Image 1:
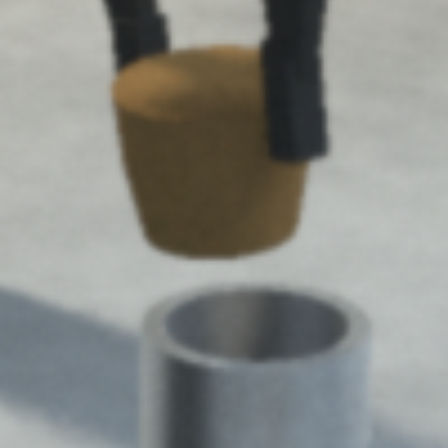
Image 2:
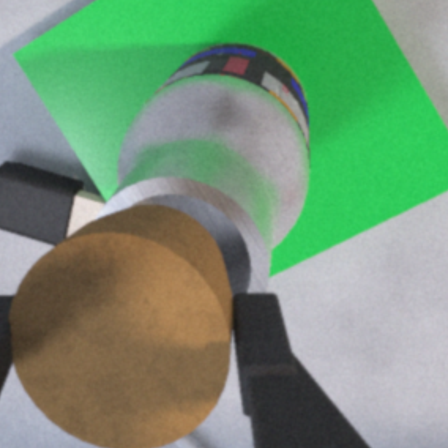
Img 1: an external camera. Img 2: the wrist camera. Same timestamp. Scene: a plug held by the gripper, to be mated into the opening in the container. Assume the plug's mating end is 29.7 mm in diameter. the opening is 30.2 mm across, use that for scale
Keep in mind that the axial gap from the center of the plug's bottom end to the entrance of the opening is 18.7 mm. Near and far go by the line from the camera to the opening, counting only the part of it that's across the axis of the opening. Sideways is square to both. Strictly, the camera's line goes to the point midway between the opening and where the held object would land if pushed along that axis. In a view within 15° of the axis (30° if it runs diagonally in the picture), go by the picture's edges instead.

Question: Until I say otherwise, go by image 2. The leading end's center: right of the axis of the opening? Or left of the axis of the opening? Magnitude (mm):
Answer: 3.0 mm left
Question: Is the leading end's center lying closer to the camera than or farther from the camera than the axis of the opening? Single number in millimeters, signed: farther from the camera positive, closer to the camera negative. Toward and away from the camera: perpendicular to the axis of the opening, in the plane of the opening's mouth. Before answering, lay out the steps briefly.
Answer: Image 2: leading end at [154, 274], opening at [175, 265]
Image 1: leading end at [221, 227], opening at [256, 324]
Let g be the gap along the axis, d the offset away from image 2's camera, and s the offset to the right in image 2
s ≈ -3.0 mm
In image 2 it looks 2.6 mm out along the axis: 0.48 g + 0.88 d + 0.02 s = 2.6
In image 1 it looks 15.3 mm out along the axis: 0.92 g + 0.12 d + 0.37 s = 15.3
Solving: g = 18.8 mm, d = -7.2 mm
Final answer: -7.2
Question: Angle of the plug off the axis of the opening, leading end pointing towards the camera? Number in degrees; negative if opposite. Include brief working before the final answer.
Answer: If it were straight, the plug would be seen about 30° from end-on
It's seen about 25° from end-on
Its back end leans 30 - 25 = 5° closer to the camera, so its leading end points farther from the camera
Final answer: -5
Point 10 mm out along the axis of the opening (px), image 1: [257, 267]
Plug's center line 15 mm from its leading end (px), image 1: [215, 140]
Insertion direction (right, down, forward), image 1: [-0.02, 0.92, 0.38]
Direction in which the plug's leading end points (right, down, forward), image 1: [0.05, 0.90, 0.43]
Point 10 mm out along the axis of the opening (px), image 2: [165, 290]
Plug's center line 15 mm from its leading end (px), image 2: [133, 312]
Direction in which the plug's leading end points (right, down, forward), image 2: [0.17, -0.12, 0.98]
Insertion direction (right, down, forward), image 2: [0.17, -0.20, 0.96]
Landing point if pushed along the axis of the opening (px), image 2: [173, 229]
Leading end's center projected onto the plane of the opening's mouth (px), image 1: [220, 336]
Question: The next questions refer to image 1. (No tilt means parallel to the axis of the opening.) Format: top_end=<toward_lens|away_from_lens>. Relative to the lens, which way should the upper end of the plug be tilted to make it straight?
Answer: top_end=away_from_lens
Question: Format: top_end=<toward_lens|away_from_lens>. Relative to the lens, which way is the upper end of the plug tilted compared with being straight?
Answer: top_end=toward_lens
